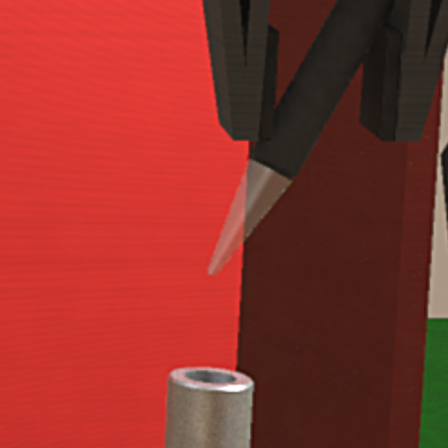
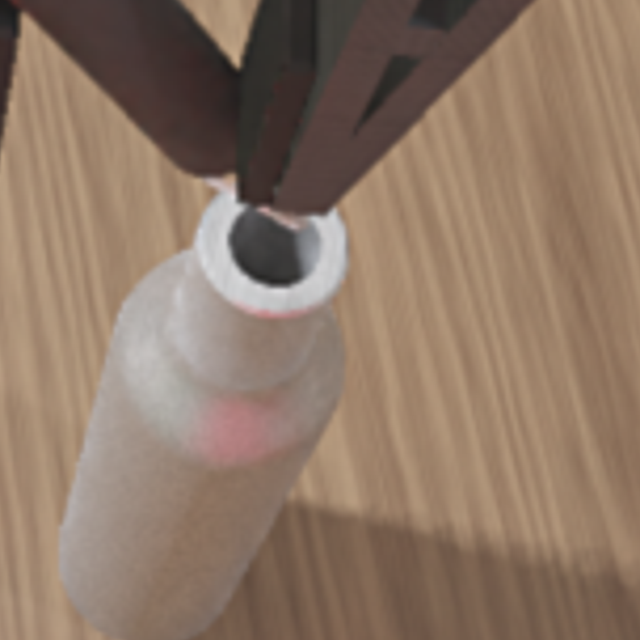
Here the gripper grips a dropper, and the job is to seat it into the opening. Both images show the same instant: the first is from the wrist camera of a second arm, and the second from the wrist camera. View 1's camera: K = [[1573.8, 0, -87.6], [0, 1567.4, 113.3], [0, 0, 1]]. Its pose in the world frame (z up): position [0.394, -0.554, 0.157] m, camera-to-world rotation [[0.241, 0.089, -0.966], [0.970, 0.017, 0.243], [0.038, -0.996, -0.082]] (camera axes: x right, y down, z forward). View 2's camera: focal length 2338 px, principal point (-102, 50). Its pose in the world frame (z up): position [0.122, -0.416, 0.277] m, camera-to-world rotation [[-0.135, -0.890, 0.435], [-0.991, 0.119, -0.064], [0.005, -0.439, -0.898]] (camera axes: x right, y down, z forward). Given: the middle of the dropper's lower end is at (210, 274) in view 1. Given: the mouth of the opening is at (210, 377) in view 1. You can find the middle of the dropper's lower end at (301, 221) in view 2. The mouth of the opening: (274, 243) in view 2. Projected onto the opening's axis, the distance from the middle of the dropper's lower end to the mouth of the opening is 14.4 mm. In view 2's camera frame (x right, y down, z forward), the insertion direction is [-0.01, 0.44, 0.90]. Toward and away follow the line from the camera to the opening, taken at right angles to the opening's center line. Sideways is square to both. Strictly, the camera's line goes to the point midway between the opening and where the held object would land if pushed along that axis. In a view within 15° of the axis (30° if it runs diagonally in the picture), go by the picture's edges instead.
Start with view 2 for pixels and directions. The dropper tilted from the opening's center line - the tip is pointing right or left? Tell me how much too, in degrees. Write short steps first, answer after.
Tip at (301, 221)
30 mm back along its center line: (153, 59)
If it were straight, that would be at (377, 41)
The difference has a component of 200.1 px left
At about 15.99 px/mm, that's 200.1 / 15.99 = 12.5 mm
Its rear end leans asin(12.5 / 30) = 25° that way, so its tip points right
=> Right, 25°

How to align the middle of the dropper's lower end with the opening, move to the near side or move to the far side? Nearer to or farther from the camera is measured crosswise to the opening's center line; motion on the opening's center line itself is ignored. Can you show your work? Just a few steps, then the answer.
View 2: tip at (301, 221), opening at (274, 243)
View 1: tip at (210, 274), opening at (210, 377)
Let g be the gap along the axis, d the offset away from view 2's camera, and s the offset to the right in view 2
s ≈ 1.2 mm
In view 2 it looks 2.2 mm out along the axis: 0.4 g + 0.92 d - 0.01 s = 2.2
In view 1 it looks 14.9 mm out along the axis: 0.97 g - 0.23 d + 0.03 s = 14.9
Solving: g = 14.4 mm, d = -3.9 mm
=> Far side
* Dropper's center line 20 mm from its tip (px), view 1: (278, 156)
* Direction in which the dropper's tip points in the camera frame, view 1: [-0.49, 0.87, 0.03]
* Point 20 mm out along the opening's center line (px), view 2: (316, 142)
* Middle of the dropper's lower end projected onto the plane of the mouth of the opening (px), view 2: (272, 289)
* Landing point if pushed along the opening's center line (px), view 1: (205, 370)
